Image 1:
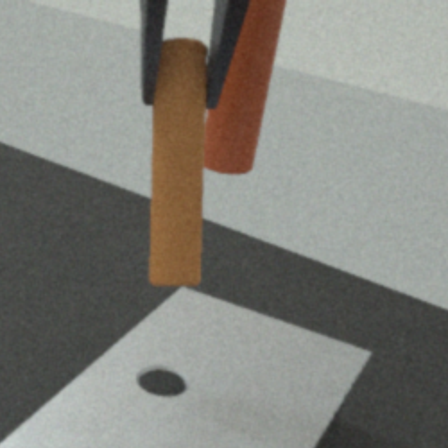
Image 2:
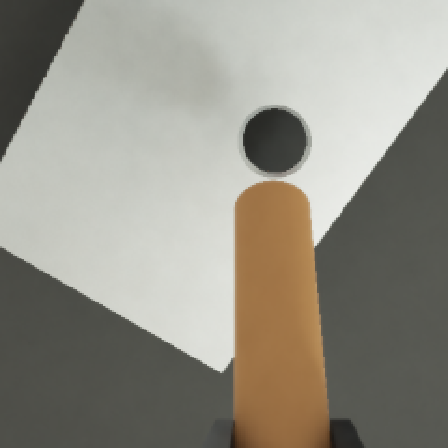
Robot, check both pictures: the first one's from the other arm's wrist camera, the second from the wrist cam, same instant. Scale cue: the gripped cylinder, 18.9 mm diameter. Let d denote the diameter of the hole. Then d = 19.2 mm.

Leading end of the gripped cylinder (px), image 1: (174, 285)
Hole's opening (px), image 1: (163, 380)
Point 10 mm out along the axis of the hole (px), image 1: (166, 359)
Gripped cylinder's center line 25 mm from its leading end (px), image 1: (176, 216)
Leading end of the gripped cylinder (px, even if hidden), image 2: (272, 204)
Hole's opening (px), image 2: (274, 142)
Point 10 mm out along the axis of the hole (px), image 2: (274, 150)
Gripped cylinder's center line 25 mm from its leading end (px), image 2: (275, 281)
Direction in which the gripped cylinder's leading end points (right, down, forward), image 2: [-0.04, -0.79, 0.62]
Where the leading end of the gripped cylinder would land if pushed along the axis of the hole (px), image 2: (273, 165)
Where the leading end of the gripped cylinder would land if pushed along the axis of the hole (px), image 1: (161, 370)
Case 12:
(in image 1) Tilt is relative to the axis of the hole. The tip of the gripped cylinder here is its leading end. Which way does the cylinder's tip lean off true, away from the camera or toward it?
Toward
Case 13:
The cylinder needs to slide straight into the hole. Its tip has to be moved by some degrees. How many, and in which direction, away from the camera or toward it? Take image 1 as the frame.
26 degrees, away from the camera.
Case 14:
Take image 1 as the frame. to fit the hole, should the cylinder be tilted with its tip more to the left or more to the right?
left
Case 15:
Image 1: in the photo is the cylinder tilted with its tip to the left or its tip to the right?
right
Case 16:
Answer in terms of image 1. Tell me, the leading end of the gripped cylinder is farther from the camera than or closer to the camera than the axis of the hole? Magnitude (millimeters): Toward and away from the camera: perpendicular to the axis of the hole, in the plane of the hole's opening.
7 mm farther
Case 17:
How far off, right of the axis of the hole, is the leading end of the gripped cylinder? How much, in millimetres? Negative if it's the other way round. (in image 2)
0
